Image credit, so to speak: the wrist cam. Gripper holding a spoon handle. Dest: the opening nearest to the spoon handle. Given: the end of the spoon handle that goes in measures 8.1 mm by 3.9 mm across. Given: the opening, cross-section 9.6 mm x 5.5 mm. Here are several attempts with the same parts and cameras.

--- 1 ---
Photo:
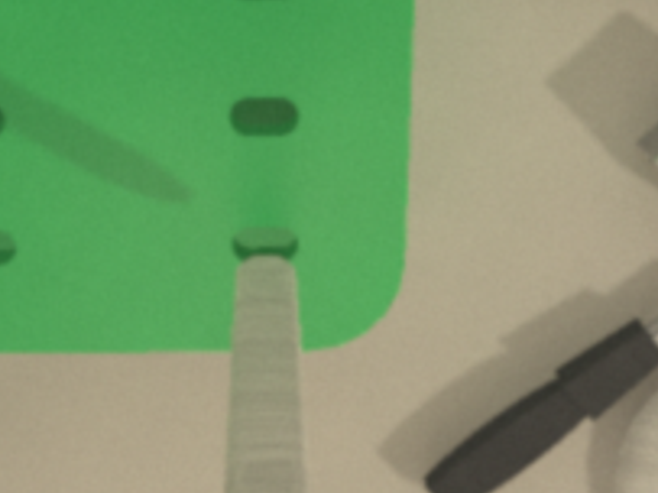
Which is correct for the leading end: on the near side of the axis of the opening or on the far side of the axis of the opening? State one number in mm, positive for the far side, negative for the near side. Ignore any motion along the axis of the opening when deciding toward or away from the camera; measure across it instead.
0.0
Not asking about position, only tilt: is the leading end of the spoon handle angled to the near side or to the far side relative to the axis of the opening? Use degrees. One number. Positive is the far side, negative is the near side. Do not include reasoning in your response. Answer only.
0
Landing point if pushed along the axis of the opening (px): [265, 245]
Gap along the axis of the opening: 7.8 mm

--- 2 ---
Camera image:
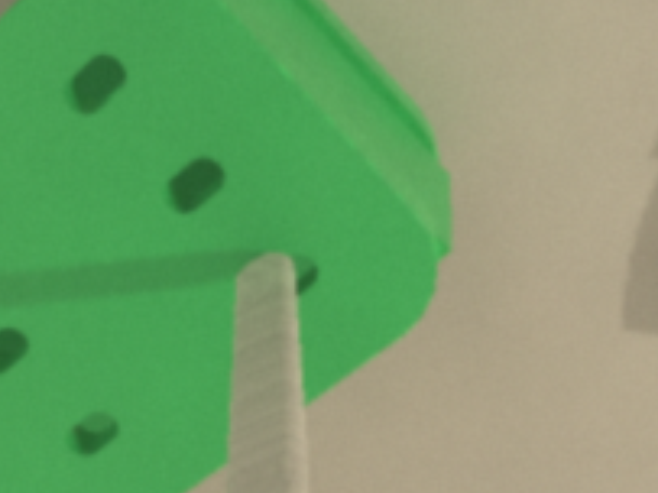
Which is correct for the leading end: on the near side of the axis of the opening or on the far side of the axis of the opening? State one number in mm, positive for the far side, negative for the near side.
-2.0
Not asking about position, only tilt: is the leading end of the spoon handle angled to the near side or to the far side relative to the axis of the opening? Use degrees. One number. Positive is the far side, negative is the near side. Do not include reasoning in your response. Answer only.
+7
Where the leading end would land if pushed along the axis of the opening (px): [265, 262]
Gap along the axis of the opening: 0.5 mm
